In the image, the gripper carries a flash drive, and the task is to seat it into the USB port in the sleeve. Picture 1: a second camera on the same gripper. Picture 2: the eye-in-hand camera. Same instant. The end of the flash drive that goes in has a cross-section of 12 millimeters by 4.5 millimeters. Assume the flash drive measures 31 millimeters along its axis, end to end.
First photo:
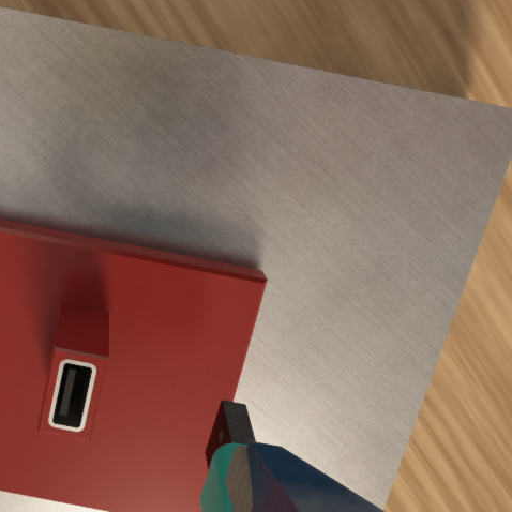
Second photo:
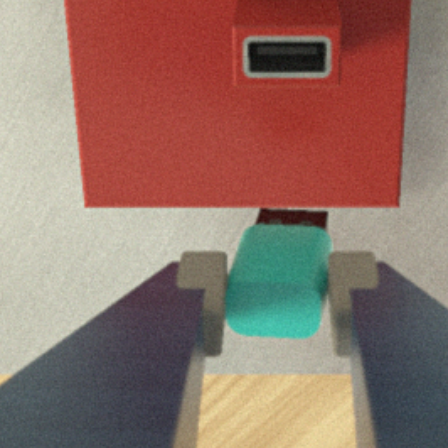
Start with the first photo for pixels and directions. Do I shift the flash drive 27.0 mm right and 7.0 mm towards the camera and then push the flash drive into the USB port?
Not yet. That move goes the wrong way. Swing the flash drive's rear end 6° towards the camera, pivoting on its tip. Move the flash drive 27.0 mm left and 7.0 mm towards the camera. Then guide it straight in.
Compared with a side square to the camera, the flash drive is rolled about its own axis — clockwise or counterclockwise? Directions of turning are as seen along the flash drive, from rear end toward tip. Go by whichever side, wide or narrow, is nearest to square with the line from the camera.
Clockwise
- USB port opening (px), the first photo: (72, 395)
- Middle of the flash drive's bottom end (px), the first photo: (225, 428)
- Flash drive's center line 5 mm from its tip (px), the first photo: (229, 447)
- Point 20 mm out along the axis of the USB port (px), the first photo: (64, 466)
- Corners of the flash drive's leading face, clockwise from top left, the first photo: (221, 398), (246, 403), (228, 456), (204, 451)
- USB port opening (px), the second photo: (287, 57)
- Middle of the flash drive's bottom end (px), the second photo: (294, 220)
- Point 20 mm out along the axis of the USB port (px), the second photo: (287, 93)
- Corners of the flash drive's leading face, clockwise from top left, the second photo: (259, 207), (328, 210), (328, 234), (259, 231)
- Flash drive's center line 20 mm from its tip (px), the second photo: (281, 274)
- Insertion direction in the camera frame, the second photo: [0.00, -0.45, 0.89]
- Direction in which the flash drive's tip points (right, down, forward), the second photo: [0.11, -0.45, 0.88]
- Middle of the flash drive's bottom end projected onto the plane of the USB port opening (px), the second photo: (293, 214)
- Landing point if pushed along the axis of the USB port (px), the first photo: (222, 418)
